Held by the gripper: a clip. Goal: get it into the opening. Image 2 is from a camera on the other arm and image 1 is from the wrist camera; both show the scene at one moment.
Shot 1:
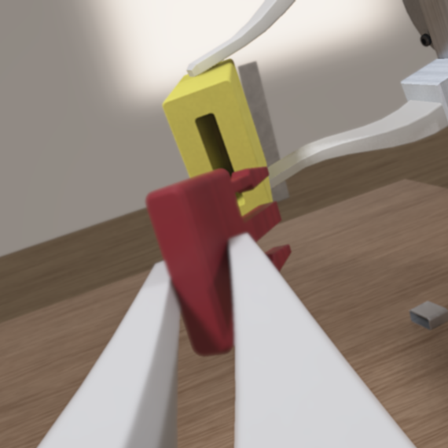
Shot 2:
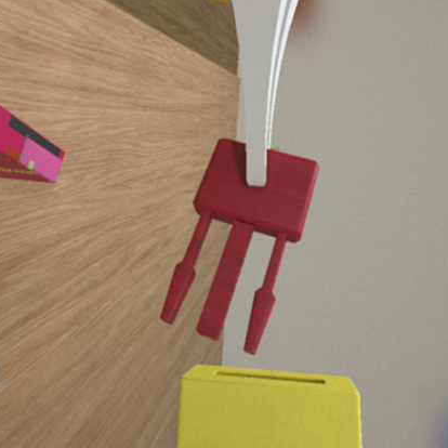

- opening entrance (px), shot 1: [220, 162]
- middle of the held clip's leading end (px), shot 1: [271, 212]
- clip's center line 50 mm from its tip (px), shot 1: [189, 273]
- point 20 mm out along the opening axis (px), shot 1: [217, 187]
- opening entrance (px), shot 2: [268, 377]
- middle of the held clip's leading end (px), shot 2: [206, 336]
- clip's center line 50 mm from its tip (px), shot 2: [266, 157]
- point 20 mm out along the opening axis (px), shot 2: [269, 288]
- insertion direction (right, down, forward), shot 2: [-0.05, 0.95, -0.31]
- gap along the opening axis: 8.9 mm
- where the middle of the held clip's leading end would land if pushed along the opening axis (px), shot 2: [204, 379]
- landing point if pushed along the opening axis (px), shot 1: [269, 200]
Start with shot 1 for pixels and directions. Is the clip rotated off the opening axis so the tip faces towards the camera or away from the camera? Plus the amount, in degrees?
away, 10 deg
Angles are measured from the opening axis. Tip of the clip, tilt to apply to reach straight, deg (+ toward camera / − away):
10°
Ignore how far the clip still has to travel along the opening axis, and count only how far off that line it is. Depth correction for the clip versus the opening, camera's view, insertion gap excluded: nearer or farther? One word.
nearer
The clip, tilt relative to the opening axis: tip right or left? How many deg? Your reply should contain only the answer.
right, 19 deg
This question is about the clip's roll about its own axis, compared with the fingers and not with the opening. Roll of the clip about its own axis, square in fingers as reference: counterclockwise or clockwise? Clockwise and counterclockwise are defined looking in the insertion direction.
clockwise
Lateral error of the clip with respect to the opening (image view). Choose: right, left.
Right
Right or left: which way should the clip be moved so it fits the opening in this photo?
left
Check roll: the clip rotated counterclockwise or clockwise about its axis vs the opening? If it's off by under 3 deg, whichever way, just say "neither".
neither
